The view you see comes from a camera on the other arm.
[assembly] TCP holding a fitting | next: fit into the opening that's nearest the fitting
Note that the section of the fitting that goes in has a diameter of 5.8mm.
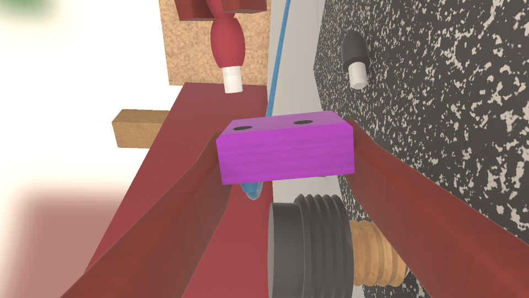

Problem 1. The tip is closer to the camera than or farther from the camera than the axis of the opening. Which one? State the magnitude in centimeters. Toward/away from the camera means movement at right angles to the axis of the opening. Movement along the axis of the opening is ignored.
farther, 0.14 cm

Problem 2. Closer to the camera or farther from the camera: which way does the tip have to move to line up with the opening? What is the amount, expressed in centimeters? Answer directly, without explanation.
closer, 0.14 cm

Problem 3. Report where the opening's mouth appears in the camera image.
(242, 128)

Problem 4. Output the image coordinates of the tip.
(234, 92)

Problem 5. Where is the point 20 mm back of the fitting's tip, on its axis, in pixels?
(226, 27)

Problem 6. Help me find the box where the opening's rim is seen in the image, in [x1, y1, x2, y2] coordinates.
[232, 126, 252, 130]

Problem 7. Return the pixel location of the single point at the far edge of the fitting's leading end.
(234, 91)

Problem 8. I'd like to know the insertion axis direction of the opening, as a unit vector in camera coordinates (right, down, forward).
[0.10, 0.97, 0.24]

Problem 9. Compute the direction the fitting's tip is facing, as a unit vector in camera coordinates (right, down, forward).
[0.10, 0.97, 0.23]

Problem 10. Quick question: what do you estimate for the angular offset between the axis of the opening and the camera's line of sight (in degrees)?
80 degrees

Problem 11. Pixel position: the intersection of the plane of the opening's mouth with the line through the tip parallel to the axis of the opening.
(238, 127)
